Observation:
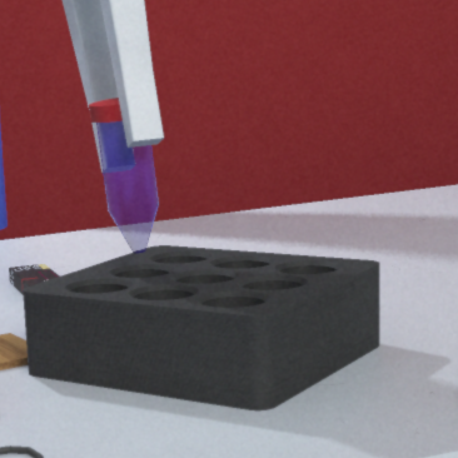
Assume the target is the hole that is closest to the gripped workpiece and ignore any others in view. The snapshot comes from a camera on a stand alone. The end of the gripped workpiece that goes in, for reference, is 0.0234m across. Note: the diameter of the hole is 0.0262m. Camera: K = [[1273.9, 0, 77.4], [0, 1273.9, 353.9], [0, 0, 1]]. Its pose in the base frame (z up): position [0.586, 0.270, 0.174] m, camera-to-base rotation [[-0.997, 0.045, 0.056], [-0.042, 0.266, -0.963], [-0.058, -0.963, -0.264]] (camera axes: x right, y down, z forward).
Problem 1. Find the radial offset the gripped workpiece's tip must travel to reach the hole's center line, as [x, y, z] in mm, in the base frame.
[-0.7, 4.8, 0.0]
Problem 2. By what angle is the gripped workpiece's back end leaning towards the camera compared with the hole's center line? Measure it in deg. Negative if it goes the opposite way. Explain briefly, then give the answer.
If it were straight, the gripped workpiece would be seen about 79° from end-on
It's seen about 77° from end-on
Its back end leans 79 - 77 = 2° closer to the camera, so its leading end points farther from the camera
Final answer: 2
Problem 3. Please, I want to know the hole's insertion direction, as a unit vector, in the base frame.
[0.00, 0.00, -1.00]
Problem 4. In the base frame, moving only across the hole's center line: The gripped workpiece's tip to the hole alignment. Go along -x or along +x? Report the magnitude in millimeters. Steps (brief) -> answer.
Move right ≈ 0.7 mm, along [-1.00, 0.00, 0.00]
Move farther from the camera ≈ -4.8 mm, along [0.00, -1.00, 0.00]
x: 0.7 × -1.0 + -4.8 × 0.0 = -0.7 mm
Final answer: -x, 0.7 mm
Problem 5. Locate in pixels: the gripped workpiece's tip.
x=139, y=251
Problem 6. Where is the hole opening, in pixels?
x=141, y=270
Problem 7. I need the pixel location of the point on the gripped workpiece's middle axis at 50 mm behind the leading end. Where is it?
x=125, y=144
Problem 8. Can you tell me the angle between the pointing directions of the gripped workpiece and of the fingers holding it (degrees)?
22°
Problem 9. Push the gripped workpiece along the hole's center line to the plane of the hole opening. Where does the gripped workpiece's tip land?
x=140, y=268
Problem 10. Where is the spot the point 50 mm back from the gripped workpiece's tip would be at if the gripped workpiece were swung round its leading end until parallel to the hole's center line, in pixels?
x=134, y=143
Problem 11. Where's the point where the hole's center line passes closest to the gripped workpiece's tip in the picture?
x=140, y=253
